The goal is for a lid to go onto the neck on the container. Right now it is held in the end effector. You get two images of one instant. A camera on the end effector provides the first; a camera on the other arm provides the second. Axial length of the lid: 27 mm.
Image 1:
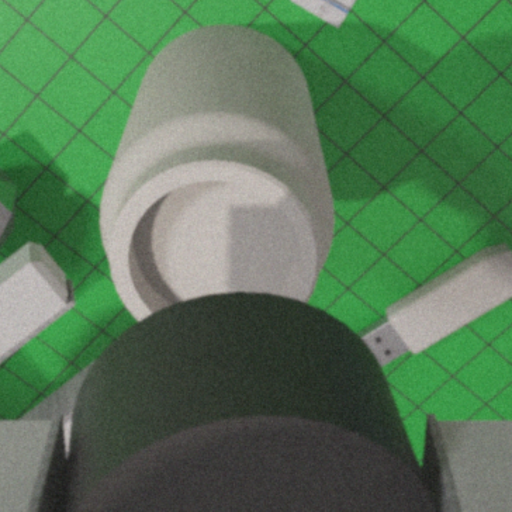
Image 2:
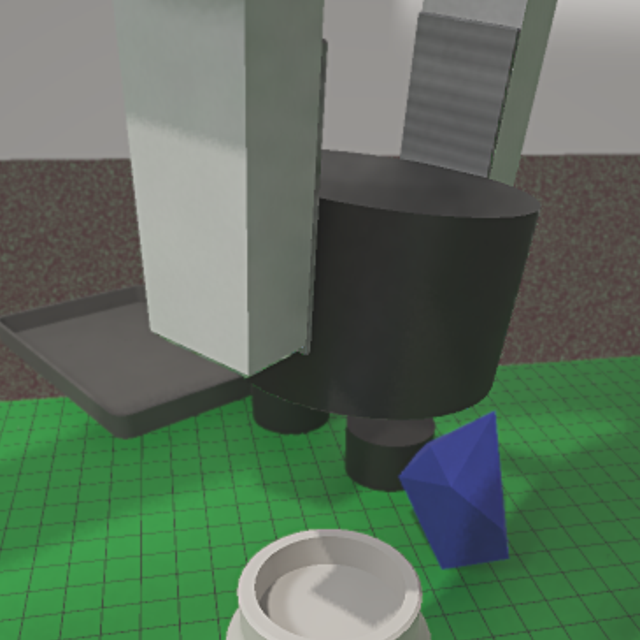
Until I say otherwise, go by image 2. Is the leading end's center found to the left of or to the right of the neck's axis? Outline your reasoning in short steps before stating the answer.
Leading end at (359, 358), neck at (330, 584)
Gap along the axis ≈ 50.6 mm
Pushed straight on, it lands at (348, 577)
Its miss has a component of 17.9 px to the right
Scale that way ≈ 4.57 px/mm
Offset = 17.9 / 4.57 = 3.9 mm
Final answer: right
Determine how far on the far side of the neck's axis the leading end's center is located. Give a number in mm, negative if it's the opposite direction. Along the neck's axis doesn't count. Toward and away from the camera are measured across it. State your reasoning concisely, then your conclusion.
Image 2: leading end at (359, 358), neck at (330, 584)
Image 1: leading end at (233, 430), neck at (214, 261)
Let g be the gap along the axis, d the offset away from image 2's camera, and s the offset to the right in image 2
s ≈ 3.9 mm
In image 2 it looks 38.4 mm out along the axis: 0.73 g + 0.68 d - 0.01 s = 38.4
In image 1 it looks 23.7 mm out along the axis: 0.44 g - 0.55 d + 0.71 s = 23.7
Solving: g = 50.5 mm, d = 2.3 mm
Final answer: 2.3
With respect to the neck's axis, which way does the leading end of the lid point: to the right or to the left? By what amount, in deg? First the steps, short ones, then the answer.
Leading end at (359, 358)
20 mm back along its center line: (376, 230)
If it were straight, that would be at (365, 230)
The difference has a component of 11.7 px to the right
At about 6.63 px/mm, that's 11.7 / 6.63 = 1.8 mm
Its rear end leans asin(1.8 / 20) = 5° that way, so its leading end points to the left
Final answer: left, 5°
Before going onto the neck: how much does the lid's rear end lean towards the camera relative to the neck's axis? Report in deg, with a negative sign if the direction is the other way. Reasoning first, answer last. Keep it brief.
If it were straight, the lid would be seen about 66° from end-on
It's seen about 69° from end-on
Its rear end leans 69 - 66 = 3° further from the camera, so its leading end points nearer to the camera
Final answer: -3
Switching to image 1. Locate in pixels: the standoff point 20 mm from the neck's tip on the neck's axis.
(211, 313)
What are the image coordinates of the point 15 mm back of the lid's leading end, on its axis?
(243, 504)
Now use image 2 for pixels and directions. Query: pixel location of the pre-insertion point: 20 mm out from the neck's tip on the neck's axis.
(332, 510)
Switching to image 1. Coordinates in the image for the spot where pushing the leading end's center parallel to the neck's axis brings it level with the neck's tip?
(236, 270)
